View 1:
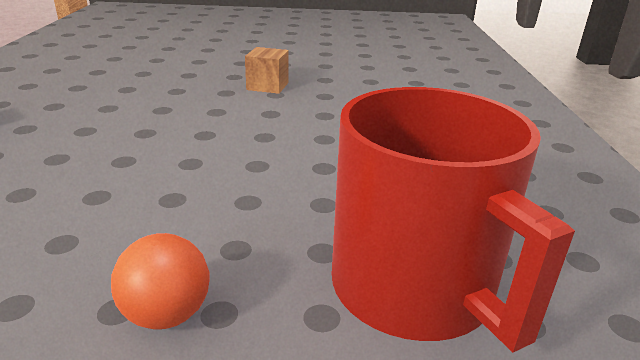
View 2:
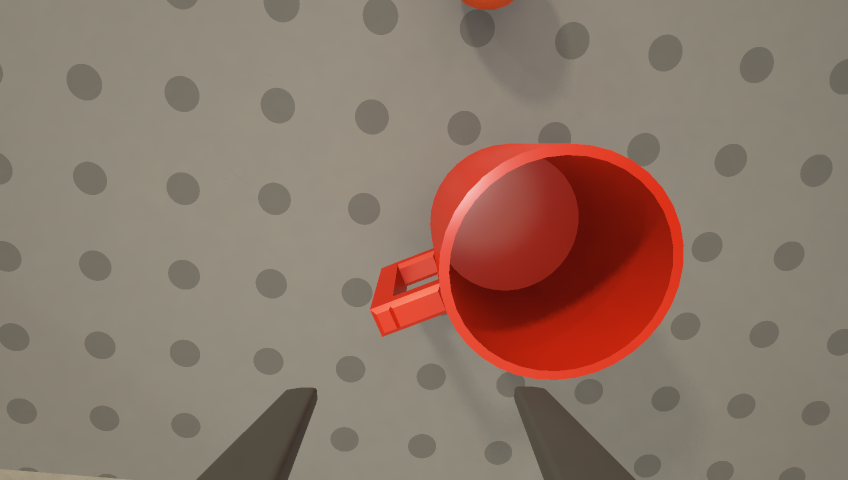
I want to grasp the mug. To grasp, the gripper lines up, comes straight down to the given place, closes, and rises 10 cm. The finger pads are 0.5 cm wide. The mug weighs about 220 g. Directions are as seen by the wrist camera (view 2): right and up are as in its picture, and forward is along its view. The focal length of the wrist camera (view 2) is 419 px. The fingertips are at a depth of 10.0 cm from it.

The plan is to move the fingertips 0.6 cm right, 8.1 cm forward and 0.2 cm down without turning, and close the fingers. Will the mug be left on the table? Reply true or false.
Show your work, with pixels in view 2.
Open fingertips: [379, 328] and [488, 328]
Their height above the table: 5.4 cm
Way in: a finger hits the mug at [518, 366].
Answer: true
